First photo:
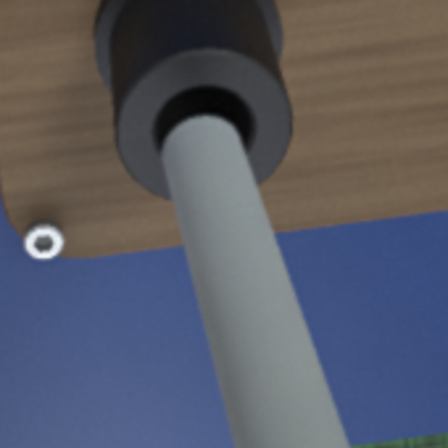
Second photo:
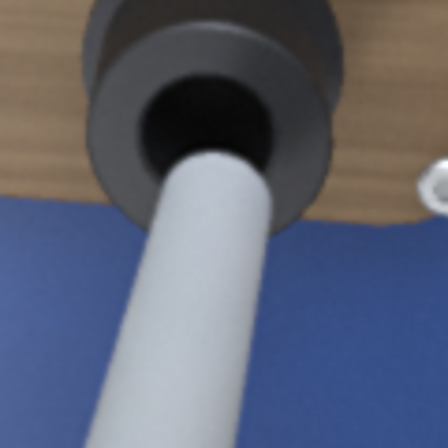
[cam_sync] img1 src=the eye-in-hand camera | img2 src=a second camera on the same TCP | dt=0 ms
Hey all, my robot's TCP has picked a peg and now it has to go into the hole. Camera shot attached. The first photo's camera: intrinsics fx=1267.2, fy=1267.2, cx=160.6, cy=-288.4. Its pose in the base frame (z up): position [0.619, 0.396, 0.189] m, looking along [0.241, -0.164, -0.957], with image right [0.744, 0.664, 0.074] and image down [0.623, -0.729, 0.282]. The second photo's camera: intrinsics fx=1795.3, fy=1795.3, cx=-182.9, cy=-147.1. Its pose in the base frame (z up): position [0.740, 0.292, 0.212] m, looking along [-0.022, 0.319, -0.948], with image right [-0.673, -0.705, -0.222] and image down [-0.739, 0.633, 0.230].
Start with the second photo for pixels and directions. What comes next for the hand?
Swing the peg's back end 4.6° right, pivoting on its leading end. Shift the peg 1.0 mm left and 2.8 mm toward the camera. Then slide it straight in.
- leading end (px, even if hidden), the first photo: [200, 146]
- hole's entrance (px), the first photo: [204, 130]
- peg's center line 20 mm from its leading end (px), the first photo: [235, 263]
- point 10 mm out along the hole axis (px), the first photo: [213, 182]
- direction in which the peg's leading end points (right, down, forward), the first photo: [-0.15, -0.28, 0.95]
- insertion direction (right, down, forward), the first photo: [-0.07, -0.28, 0.96]
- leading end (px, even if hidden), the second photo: [217, 198]
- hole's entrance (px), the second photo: [207, 139]
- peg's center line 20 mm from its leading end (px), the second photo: [193, 302]
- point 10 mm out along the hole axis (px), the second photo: [205, 183]
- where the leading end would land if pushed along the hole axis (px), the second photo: [218, 168]
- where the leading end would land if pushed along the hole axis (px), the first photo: [194, 112]
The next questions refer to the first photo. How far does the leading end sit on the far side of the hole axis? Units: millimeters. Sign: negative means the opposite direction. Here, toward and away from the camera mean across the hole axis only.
-2.8
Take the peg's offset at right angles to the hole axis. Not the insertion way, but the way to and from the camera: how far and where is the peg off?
2.8 mm too close to the camera
